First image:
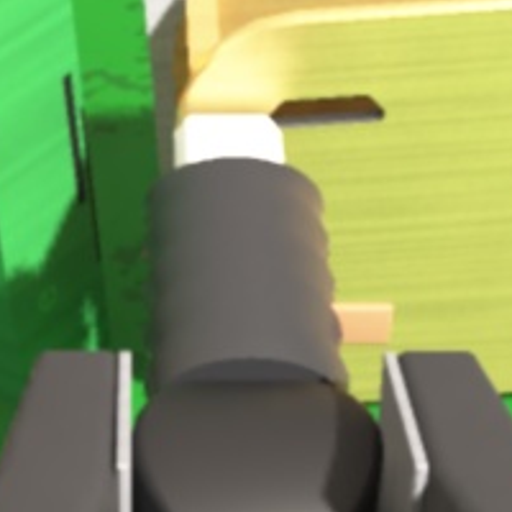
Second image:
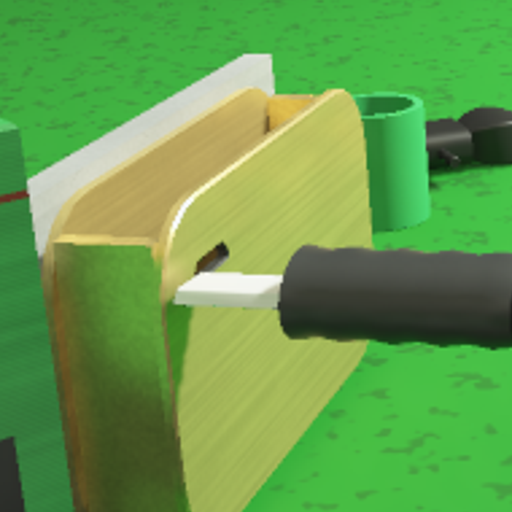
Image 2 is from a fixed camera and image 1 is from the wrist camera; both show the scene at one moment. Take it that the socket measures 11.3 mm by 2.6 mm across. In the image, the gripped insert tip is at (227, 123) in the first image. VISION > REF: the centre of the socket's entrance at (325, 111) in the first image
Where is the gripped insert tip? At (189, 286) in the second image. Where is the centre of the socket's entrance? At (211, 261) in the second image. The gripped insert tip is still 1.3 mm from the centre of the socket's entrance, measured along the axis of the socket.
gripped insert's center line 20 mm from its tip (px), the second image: (339, 293)
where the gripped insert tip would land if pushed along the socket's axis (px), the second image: (180, 286)
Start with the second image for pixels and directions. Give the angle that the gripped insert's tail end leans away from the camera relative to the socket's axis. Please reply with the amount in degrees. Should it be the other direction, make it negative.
0
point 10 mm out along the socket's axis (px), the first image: (334, 165)
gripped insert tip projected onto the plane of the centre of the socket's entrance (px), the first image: (226, 116)
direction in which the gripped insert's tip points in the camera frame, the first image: [0.00, -0.66, 0.75]
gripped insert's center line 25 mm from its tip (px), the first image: (238, 271)
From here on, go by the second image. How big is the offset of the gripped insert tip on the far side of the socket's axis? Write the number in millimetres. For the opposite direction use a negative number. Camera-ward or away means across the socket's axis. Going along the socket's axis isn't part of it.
-9.2
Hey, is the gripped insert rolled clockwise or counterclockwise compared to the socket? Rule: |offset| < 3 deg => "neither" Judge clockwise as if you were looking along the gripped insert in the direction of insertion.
clockwise
